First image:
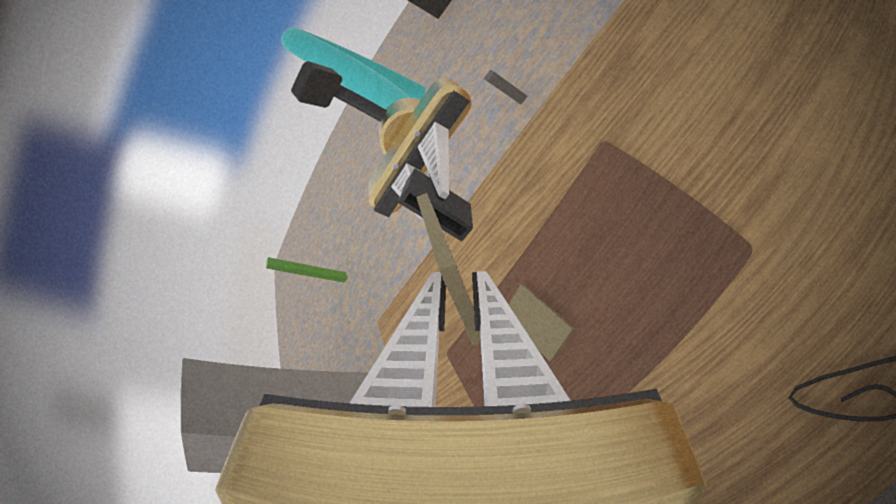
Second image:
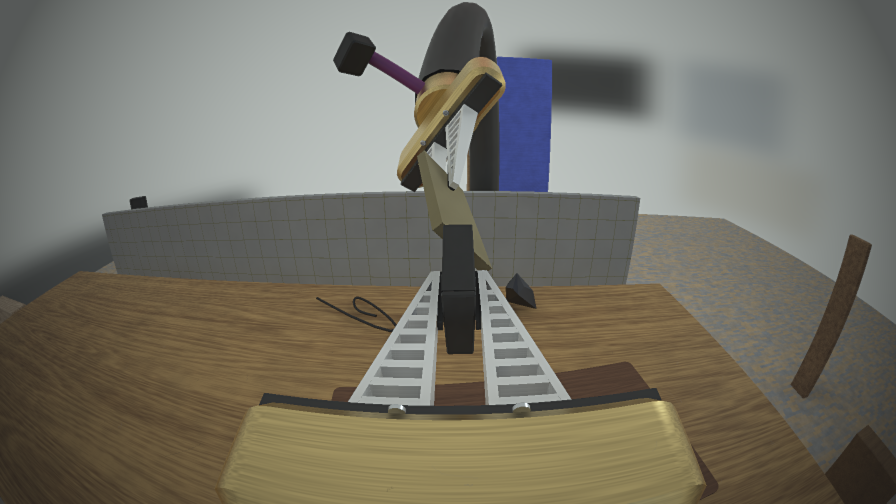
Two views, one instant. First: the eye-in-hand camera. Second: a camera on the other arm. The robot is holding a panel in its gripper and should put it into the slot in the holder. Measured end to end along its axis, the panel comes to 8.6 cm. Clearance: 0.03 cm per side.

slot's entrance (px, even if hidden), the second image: [458, 261]
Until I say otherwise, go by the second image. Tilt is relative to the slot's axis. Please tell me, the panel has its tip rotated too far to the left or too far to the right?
Too far to the right.
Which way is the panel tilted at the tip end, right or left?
Right
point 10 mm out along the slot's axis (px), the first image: [435, 222]
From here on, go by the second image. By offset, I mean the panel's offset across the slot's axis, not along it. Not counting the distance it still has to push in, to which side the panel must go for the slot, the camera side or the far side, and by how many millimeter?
To the camera side, 1.3 mm.
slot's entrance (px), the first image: [436, 215]
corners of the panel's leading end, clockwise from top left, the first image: [416, 197], [426, 192], [451, 251], [441, 255]
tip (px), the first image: [434, 225]
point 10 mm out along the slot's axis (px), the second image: [458, 246]
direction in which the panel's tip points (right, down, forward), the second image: [0.16, 0.64, -0.76]
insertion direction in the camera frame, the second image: [-0.01, 0.74, -0.67]
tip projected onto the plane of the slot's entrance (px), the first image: [435, 219]
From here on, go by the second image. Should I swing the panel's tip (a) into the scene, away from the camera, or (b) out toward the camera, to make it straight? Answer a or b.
a
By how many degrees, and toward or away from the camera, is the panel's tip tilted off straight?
7 degrees, toward the camera.
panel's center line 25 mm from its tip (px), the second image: [455, 222]
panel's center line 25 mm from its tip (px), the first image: [441, 243]
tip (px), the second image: [464, 250]
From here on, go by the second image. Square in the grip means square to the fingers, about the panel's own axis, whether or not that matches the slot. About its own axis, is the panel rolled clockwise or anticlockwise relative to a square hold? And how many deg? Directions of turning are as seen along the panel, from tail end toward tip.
18° anticlockwise
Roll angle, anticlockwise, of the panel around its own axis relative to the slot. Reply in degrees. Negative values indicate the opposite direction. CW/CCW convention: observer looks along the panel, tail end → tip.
-36
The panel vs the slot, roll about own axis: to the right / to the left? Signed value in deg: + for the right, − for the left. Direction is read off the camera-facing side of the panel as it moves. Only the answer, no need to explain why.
-36
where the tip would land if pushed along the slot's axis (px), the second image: [464, 263]
